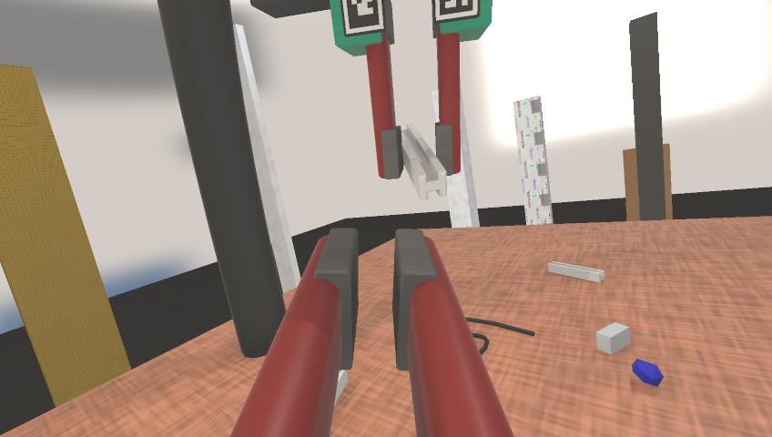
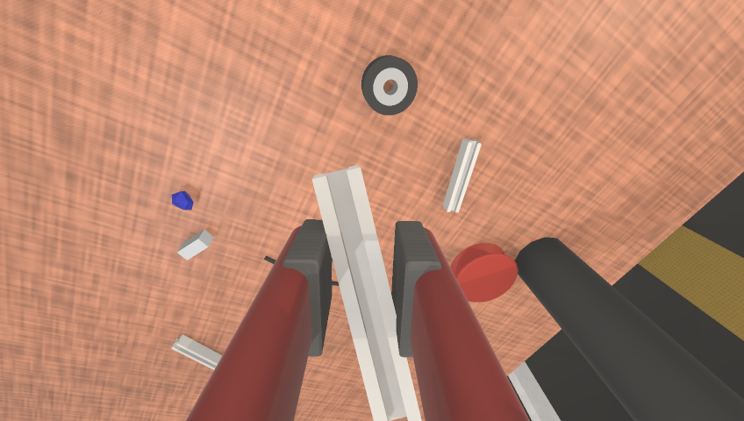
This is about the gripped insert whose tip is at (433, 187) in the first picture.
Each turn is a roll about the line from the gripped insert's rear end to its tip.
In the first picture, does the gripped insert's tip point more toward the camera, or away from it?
toward
